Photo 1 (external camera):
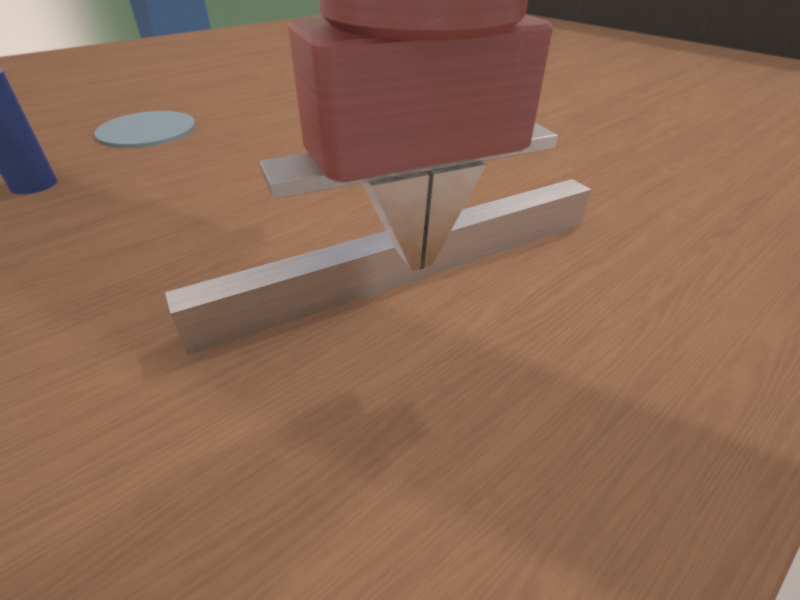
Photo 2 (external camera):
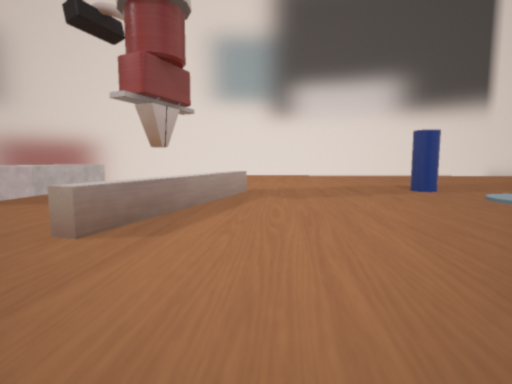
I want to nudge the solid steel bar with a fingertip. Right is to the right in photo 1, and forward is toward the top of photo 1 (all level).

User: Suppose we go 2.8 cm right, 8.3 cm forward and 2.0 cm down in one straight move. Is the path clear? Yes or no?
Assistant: Yes
